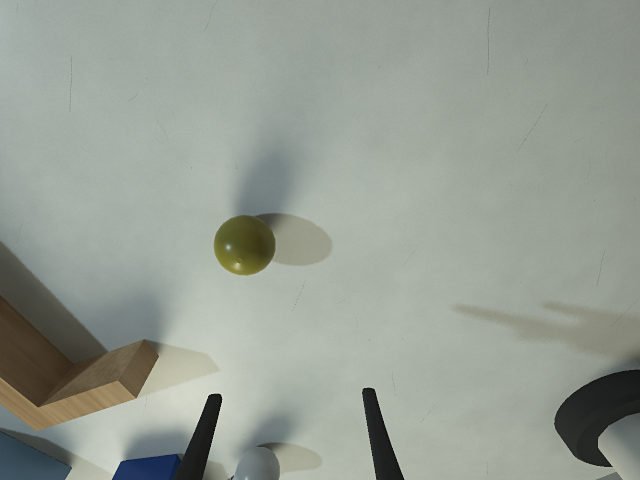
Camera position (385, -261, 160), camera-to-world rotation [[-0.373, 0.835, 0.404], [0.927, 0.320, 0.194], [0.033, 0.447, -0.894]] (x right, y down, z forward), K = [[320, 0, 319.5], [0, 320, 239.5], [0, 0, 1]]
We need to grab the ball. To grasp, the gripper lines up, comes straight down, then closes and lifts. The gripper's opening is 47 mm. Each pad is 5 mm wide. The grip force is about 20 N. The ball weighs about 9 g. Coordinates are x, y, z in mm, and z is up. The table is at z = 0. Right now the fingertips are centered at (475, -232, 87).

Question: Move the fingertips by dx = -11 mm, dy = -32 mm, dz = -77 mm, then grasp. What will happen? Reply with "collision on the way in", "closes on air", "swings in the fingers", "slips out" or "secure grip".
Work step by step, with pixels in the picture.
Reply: Open fingertips: (202, 237) and (293, 234)
Their height above the table: 11 mm
Way in: clear.
The fingers overlap it by 20 mm from their tips.
Width at the pads: 29 mm
Once gripped, the pads press on it head-on.
Weight: about 9 g
Center of mass: (245, 245), 3 mm horizontally from the middle of where it's gripped
The pads can hold that.
Answer: secure grip

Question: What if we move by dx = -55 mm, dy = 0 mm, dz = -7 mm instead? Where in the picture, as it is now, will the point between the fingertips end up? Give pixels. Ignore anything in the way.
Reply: (358, 250)

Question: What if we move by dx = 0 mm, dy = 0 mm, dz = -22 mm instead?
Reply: (294, 345)

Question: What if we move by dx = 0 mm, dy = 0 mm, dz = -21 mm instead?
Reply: (295, 348)

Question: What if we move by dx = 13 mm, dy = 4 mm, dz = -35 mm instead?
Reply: (293, 346)

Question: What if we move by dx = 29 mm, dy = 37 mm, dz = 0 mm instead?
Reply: (356, 462)
